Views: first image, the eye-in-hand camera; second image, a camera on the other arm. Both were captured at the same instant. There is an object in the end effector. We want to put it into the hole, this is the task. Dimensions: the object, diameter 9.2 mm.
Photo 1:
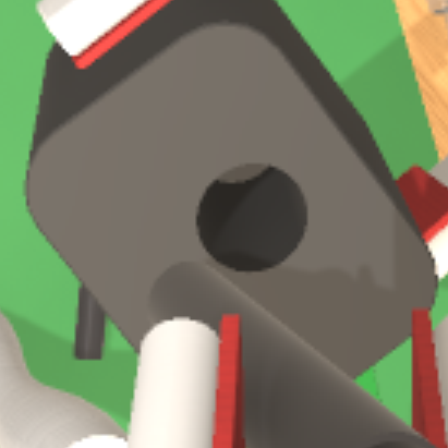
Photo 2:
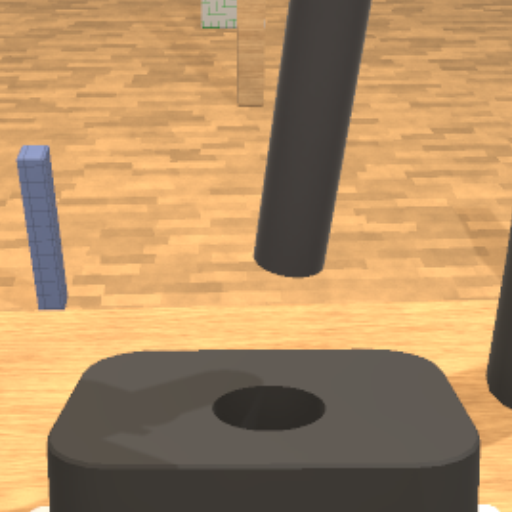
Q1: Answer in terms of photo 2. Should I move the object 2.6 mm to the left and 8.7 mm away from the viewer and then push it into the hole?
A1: No. That move goes the wrong way. Tilt the object's rear end 8.0 degrees to the left and 14.9 degrees away from the viewer, pivoting on its tip. Move the object 2.6 mm to the left and 8.7 mm toward the viewer. Then slide it straight in.
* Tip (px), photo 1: (188, 303)
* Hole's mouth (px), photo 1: (252, 218)
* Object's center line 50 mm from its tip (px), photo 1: (297, 413)
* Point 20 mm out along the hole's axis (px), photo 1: (268, 289)
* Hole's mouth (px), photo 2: (268, 406)
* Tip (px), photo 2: (288, 259)
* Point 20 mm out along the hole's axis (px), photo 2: (267, 246)
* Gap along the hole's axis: 16.3 mm
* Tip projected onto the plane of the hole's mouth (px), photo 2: (289, 380)
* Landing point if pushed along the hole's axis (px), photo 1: (182, 243)
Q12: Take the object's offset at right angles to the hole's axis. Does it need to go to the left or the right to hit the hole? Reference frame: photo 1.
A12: right
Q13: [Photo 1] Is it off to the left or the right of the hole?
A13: left
